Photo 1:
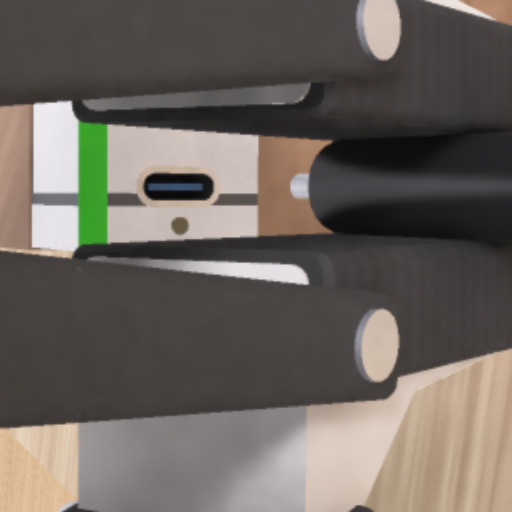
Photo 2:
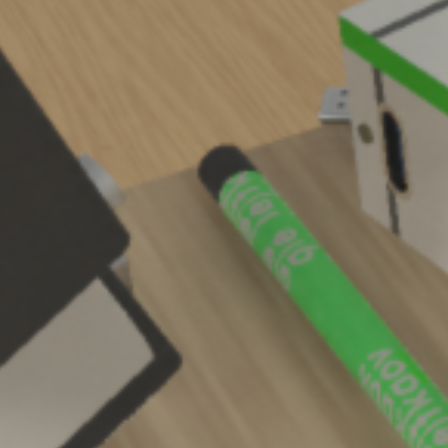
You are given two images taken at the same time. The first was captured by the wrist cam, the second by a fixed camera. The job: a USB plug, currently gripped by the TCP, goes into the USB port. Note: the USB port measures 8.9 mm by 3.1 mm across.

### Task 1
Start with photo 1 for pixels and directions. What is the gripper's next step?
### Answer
It's lined up and straight, so push it straight in.
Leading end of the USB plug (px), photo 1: [326, 187]
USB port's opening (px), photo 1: [179, 186]
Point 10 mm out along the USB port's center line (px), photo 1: [225, 187]
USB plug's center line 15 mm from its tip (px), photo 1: [425, 187]
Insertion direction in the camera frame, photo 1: [-0.65, -0.01, 0.76]
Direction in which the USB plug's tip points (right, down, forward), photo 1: [-0.64, -0.01, 0.77]
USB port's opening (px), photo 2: [394, 152]
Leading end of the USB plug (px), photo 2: [126, 285]
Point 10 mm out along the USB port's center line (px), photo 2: [305, 196]
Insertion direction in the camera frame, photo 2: [0.74, -0.40, 0.54]
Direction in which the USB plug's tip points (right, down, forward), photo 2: [0.74, -0.39, 0.54]
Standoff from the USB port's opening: 28.6 mm
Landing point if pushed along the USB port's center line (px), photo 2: [394, 152]
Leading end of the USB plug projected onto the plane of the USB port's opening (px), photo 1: [179, 186]
